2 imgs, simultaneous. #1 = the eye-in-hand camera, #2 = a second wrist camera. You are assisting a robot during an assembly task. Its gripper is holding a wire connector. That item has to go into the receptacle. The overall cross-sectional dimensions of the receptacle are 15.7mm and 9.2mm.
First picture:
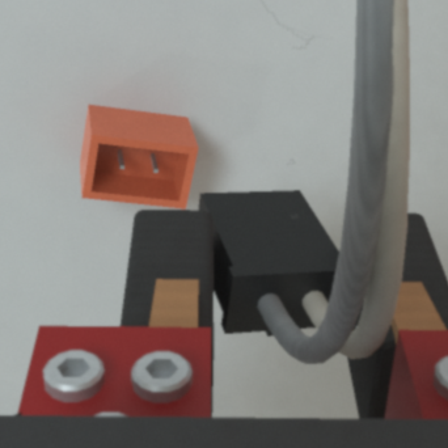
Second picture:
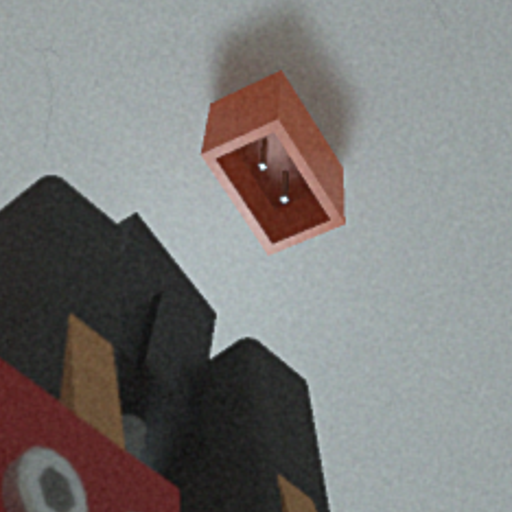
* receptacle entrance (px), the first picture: (140, 172)
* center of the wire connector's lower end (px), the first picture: (246, 215)
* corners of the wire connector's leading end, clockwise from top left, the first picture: (199, 191), (299, 189), (290, 238), (193, 242)
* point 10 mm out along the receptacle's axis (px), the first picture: (145, 199)
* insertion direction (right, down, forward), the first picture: [-0.15, -0.46, 0.87]
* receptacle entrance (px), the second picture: (273, 189)
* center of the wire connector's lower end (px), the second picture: (147, 279)
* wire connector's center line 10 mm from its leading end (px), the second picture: (132, 332)
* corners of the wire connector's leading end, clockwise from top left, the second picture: (77, 246), (137, 210), (217, 312), (157, 345)
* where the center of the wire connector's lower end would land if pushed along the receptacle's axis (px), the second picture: (177, 145)
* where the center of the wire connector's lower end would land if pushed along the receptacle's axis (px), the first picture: (215, 138)
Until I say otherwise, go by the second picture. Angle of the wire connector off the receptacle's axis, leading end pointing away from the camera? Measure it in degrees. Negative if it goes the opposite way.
6
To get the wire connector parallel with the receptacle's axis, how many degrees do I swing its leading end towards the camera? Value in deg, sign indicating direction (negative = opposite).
6
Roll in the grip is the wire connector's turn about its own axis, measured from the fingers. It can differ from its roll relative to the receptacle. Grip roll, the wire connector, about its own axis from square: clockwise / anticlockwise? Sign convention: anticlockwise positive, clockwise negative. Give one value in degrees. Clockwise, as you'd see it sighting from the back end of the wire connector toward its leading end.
-5
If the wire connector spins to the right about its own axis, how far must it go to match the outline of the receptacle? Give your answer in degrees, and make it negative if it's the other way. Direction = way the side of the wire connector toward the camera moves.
6
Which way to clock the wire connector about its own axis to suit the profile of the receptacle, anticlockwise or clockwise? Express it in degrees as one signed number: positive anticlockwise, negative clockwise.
-6
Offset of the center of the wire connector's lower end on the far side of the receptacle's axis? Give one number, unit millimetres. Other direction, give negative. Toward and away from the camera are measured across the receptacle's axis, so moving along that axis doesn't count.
-4.6
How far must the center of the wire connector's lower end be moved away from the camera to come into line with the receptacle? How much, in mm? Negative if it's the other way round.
4.6
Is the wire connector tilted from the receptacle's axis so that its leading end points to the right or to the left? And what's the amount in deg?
1° right
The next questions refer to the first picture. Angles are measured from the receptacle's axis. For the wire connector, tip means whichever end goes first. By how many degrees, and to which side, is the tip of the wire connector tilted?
4° to the left
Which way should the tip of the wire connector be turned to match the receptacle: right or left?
Right
